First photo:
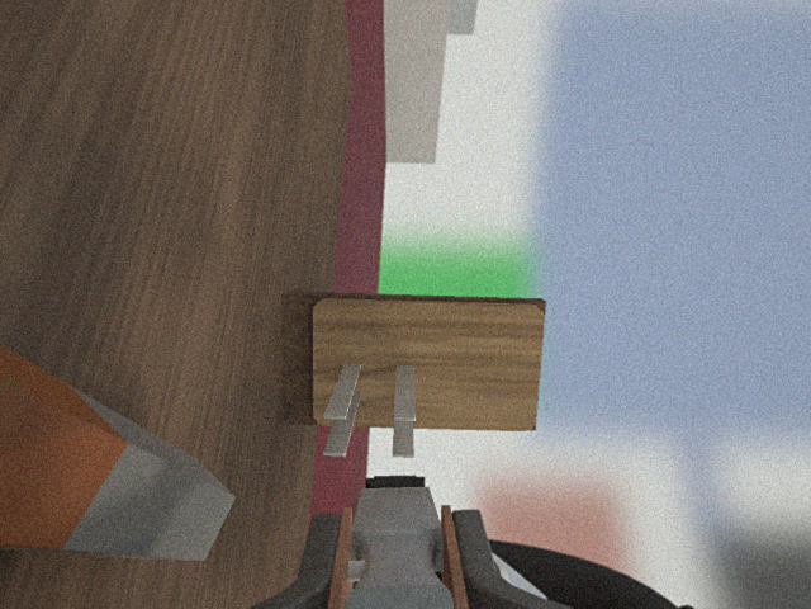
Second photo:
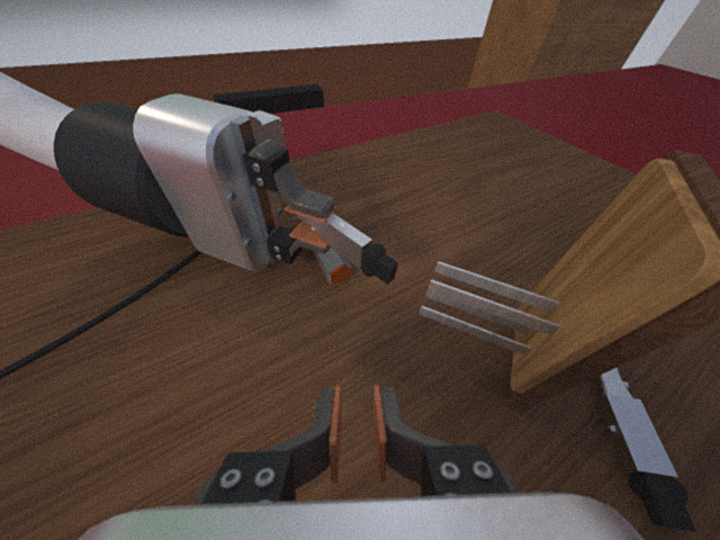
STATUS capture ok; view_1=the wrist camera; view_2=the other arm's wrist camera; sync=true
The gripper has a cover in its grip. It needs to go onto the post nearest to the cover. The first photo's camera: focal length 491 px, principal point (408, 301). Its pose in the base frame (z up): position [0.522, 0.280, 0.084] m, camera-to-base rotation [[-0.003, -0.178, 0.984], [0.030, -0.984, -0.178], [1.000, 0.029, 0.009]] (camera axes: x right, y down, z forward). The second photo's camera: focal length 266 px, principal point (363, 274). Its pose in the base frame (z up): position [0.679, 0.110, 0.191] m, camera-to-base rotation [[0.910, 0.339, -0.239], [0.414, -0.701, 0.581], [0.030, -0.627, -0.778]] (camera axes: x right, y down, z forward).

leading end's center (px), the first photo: (395, 486)
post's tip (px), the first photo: (403, 456)
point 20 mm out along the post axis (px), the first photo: (402, 488)
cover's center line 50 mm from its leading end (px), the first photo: (397, 544)
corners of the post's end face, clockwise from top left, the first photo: (391, 454), (414, 455), (414, 458), (391, 457)
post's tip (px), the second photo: (429, 284)
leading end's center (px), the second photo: (393, 274)
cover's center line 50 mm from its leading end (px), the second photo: (328, 228)
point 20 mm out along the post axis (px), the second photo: (392, 271)
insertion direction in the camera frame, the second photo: [0.91, 0.34, -0.24]
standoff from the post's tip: 19.3 mm
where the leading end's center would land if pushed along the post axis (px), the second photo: (428, 287)
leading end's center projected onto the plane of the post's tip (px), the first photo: (396, 455)
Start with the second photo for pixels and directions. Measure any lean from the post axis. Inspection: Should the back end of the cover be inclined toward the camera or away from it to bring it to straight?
The back end should be inclined 11° toward the camera.
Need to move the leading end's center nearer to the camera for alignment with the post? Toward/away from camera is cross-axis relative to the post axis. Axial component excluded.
yes
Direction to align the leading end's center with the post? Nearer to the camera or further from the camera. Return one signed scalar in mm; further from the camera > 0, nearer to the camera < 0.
-2.0
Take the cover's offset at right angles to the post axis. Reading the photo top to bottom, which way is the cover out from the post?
Toward the bottom
